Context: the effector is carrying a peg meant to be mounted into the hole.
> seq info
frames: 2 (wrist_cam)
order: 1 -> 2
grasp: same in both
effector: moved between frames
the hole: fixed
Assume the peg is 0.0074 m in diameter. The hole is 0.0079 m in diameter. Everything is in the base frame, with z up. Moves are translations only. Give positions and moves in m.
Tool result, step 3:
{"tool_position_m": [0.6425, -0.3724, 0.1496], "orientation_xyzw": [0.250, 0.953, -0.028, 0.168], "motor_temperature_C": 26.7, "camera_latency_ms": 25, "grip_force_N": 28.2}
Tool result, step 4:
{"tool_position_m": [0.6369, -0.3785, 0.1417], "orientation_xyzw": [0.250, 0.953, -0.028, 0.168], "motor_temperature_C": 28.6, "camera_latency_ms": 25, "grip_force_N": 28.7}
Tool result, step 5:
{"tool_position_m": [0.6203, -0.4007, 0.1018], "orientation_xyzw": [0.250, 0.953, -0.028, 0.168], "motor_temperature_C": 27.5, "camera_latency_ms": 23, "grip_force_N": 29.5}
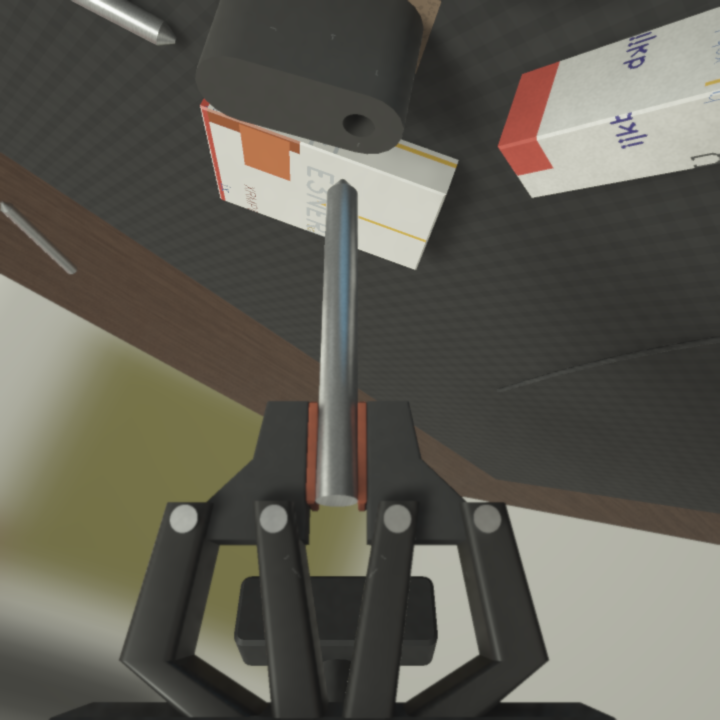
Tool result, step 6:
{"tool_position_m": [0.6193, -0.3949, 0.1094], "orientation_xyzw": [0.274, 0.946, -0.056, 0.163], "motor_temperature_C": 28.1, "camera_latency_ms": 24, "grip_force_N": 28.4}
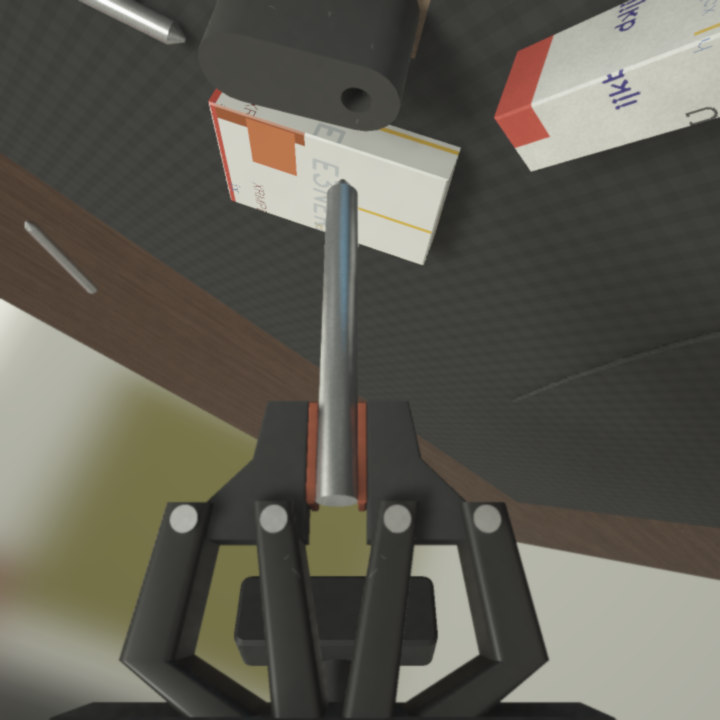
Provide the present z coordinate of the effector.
0.1094 m

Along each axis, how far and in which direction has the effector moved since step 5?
[-0.0010, 0.0058, 0.0076]

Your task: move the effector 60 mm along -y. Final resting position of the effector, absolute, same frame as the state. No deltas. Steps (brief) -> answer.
Now at [0.6193, -0.3949, 0.1094]
Move by [0.0000, -0.0600, 0.0000]
x: 0.6193 + 0.0000 = 0.6193
y: -0.3949 - 0.0600 = -0.4549
z: 0.1094 + 0.0000 = 0.1094
Final answer: [0.6193, -0.4549, 0.1094]
